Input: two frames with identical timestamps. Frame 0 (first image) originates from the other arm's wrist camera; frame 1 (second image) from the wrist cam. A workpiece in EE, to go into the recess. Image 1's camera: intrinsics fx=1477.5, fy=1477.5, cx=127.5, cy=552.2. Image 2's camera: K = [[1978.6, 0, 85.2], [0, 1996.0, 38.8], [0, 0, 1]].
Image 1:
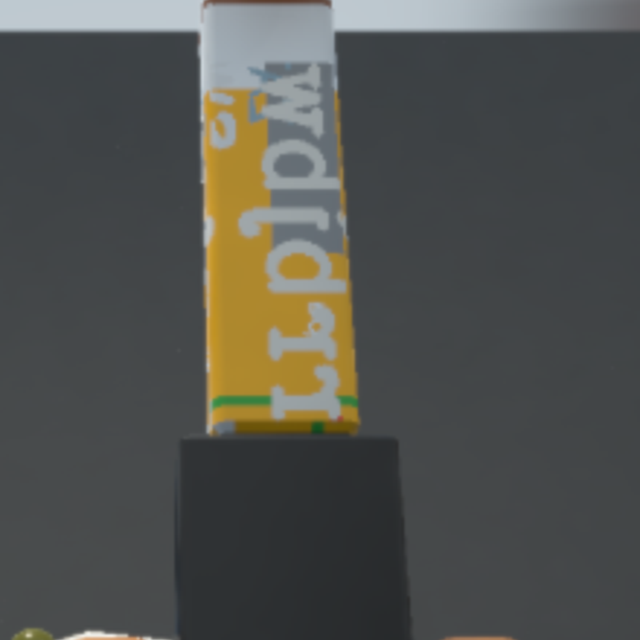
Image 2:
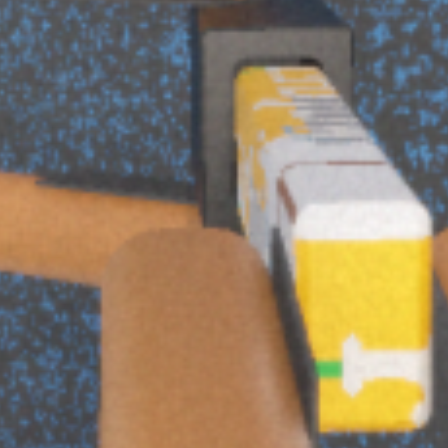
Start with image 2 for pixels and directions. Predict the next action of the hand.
It's lined up and straight, so slide it straight in.
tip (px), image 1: (283, 446)
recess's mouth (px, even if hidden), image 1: (281, 466)
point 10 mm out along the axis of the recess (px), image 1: (277, 382)
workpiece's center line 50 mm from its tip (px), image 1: (266, 66)
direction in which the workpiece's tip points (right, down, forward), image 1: [0.00, 0.93, -0.36]
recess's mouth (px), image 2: (278, 135)
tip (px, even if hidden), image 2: (280, 141)
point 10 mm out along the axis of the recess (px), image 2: (286, 151)
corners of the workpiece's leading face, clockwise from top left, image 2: (243, 75), (315, 73), (316, 207), (245, 208)
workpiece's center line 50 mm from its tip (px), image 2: (331, 249)
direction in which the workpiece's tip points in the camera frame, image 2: [0.02, -0.12, 0.99]
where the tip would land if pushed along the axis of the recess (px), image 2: (278, 137)
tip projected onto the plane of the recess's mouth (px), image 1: (283, 466)
